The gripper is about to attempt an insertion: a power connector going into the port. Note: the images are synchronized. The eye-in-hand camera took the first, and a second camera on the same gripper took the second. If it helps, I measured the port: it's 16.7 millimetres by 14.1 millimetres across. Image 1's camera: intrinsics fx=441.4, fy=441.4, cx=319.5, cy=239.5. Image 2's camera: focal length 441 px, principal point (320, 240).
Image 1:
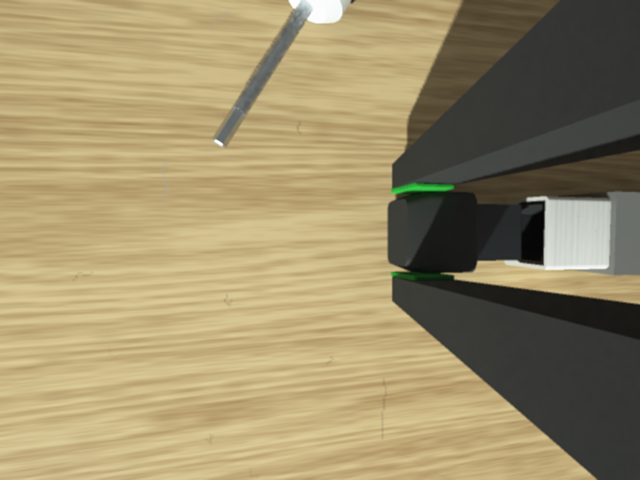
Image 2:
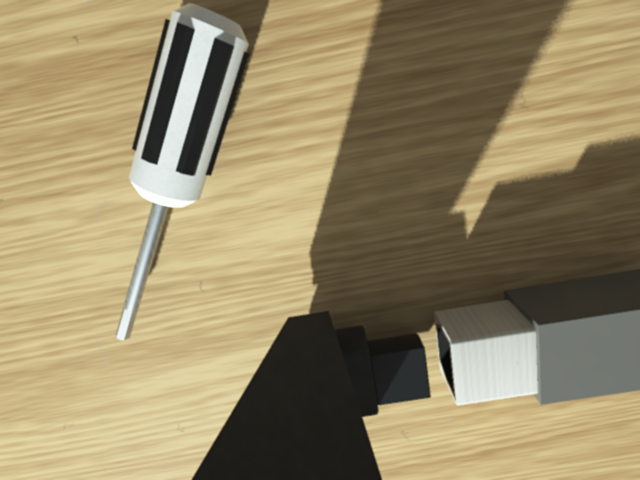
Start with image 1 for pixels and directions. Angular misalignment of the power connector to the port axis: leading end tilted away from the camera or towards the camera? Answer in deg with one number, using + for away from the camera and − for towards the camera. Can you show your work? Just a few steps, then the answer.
If it were straight, the power connector would be seen about 52° from end-on
It's seen about 52° from end-on
Its back end leans 52 - 52 = 0°
Final answer: 0
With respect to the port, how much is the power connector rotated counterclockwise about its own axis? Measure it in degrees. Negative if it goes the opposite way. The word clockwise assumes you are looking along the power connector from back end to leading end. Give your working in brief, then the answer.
Across its leading end, its midline runs from (506, 206) to (506, 259)
Matched to the port, that would run from (507, 206) to (505, 259)
So it's rolled about 2° counterclockwise
Final answer: 2
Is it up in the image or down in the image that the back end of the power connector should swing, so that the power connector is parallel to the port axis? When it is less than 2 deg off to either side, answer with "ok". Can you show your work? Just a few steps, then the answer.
Leading end at (506, 232)
30 mm back along its center line: (415, 232)
If it were straight, that would be at (415, 232)
The difference has a component of 0.0 px up in the image
At about 3.52 px/mm, that's 0.0 / 3.52 = 0.0 mm
Its back end leans asin(0.0 / 30) = 0° that way
Final answer: ok
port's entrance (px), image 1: (524, 232)
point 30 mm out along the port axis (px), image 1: (436, 232)
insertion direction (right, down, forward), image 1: [0.97, 0.00, 0.25]
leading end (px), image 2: (422, 360)
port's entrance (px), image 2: (445, 356)
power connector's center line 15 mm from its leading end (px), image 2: (372, 368)
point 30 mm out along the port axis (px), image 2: (343, 372)
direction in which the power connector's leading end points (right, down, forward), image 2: [0.99, -0.17, -0.05]
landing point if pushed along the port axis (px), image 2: (445, 357)
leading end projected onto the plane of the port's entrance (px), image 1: (525, 233)
